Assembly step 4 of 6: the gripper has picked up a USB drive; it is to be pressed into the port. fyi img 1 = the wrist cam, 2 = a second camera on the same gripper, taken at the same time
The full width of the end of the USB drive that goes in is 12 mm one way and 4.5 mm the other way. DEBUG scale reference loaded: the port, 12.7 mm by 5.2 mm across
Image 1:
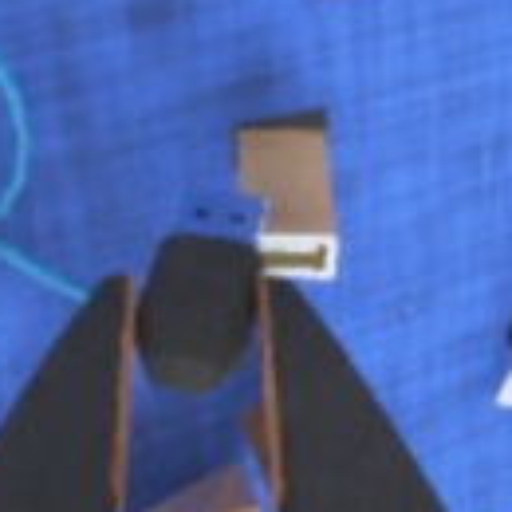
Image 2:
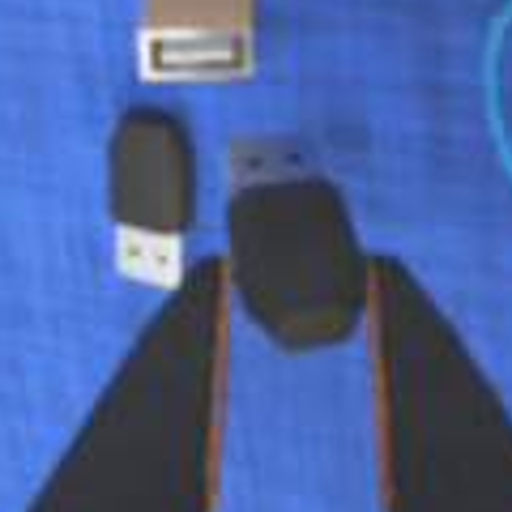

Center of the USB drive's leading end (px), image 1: (226, 203)
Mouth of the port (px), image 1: (286, 255)
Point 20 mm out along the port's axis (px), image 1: (291, 357)
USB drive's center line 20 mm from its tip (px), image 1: (199, 301)
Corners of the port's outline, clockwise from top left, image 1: (245, 240), (328, 243), (327, 270), (244, 268)
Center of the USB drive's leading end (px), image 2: (266, 148)
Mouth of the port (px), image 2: (196, 54)
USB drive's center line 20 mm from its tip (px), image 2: (295, 252)
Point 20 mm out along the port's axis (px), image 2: (189, 147)
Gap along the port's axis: 3.9 mm
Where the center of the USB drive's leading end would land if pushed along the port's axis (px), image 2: (266, 130)
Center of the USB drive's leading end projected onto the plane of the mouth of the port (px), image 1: (226, 186)

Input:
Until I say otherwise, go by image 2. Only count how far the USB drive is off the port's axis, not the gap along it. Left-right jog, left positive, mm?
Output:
9.7 mm

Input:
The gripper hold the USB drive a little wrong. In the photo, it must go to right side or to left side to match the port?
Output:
Left side

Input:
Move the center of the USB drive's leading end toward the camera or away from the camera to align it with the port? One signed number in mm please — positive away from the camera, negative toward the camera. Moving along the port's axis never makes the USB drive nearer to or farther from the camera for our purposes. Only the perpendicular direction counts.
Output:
-12.0

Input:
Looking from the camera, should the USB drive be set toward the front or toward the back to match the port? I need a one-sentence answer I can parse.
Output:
It should be set toward the front.

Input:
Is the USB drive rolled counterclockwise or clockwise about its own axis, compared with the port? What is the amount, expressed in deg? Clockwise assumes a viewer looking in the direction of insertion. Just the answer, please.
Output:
0.0°

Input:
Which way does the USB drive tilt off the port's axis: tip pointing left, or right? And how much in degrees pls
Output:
Left, 9.0°

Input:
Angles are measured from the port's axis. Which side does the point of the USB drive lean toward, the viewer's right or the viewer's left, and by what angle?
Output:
The viewer's left, 9.0°

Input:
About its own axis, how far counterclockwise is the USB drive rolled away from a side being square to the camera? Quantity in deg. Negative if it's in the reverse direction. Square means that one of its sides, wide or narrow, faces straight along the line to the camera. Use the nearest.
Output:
-12.4
